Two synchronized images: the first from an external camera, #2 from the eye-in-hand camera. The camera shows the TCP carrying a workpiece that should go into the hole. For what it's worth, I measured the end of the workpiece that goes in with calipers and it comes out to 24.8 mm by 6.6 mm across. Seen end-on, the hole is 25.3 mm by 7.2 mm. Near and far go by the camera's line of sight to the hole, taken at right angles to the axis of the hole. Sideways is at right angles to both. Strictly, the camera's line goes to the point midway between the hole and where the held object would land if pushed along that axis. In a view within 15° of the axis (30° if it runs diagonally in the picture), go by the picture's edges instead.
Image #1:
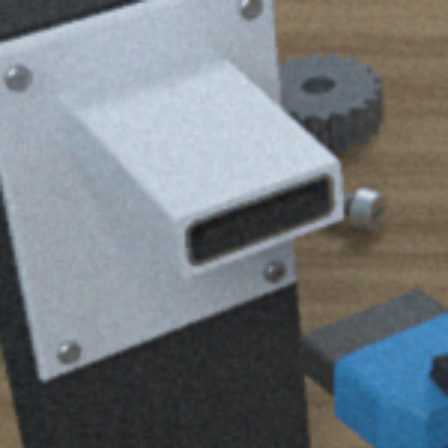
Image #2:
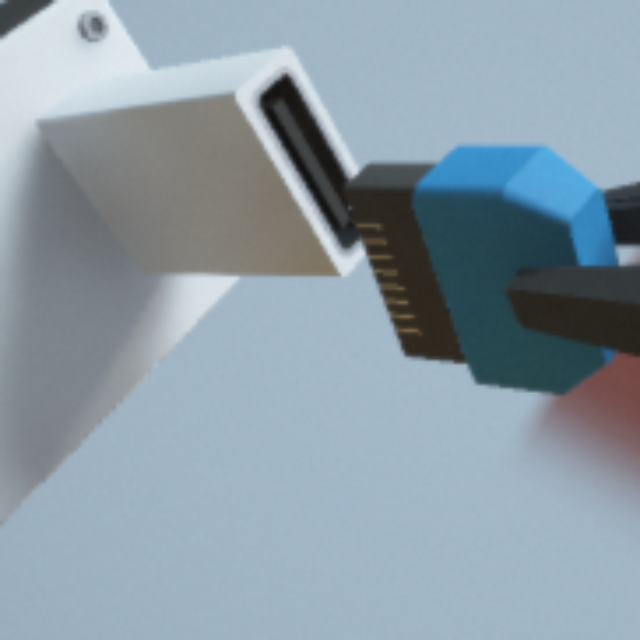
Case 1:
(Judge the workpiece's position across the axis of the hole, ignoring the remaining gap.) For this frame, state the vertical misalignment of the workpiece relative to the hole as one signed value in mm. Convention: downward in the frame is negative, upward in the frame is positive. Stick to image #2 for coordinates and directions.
-13 mm

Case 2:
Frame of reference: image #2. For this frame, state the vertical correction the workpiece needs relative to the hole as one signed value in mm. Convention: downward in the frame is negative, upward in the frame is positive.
+13 mm

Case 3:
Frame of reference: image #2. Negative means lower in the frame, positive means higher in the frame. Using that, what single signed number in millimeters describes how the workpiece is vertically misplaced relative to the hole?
-13 mm

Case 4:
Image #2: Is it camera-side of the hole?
Yes.

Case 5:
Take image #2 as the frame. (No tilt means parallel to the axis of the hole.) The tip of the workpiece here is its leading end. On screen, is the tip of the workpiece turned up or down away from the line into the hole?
up

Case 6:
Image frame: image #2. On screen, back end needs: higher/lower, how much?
Higher, 4°

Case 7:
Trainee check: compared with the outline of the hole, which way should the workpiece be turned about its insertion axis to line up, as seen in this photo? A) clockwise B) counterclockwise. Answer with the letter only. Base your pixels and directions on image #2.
B

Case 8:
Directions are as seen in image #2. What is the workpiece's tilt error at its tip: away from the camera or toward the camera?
The tip is off by 6° toward the camera.

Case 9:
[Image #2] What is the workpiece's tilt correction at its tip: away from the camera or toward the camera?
The tip needs 6° away from the camera.

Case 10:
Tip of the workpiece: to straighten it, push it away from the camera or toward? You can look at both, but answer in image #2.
Away
